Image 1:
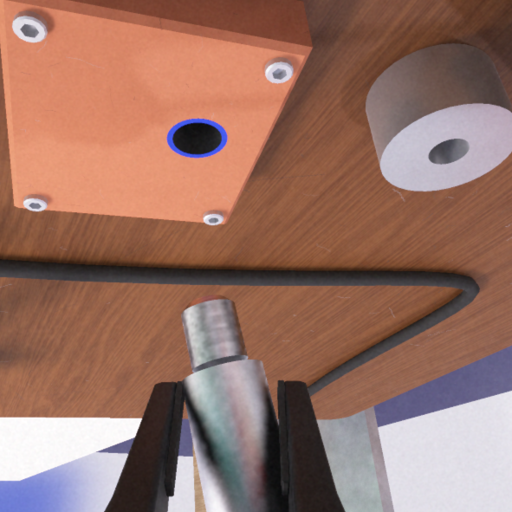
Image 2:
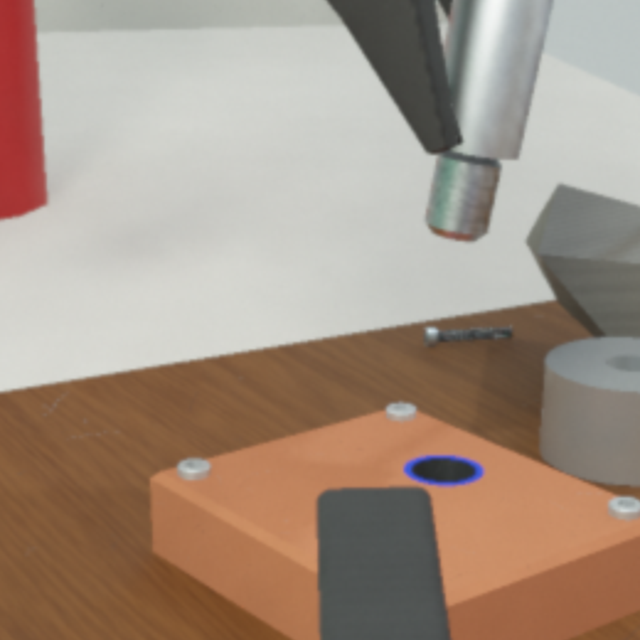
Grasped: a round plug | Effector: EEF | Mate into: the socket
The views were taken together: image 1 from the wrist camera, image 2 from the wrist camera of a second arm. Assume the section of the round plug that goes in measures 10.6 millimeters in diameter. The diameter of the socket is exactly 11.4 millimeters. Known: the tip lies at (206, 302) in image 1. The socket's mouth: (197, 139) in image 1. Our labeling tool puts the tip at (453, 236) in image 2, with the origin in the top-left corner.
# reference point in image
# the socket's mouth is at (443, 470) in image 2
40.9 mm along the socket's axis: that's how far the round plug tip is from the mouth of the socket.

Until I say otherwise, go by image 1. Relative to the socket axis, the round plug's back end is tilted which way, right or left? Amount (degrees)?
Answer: 9 deg right
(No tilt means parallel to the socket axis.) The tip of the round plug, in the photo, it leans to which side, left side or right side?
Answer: left
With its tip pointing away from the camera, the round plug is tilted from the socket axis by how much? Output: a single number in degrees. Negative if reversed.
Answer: -5
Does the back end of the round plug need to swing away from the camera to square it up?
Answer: No
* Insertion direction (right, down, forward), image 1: [-0.10, -0.86, 0.50]
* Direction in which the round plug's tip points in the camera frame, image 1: [-0.25, -0.88, 0.40]
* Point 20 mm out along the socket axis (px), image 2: (448, 359)
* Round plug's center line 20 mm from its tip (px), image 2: (479, 111)
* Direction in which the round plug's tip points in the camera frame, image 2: [-0.17, 0.92, 0.35]
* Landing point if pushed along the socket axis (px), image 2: (443, 470)
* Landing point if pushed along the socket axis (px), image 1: (197, 139)
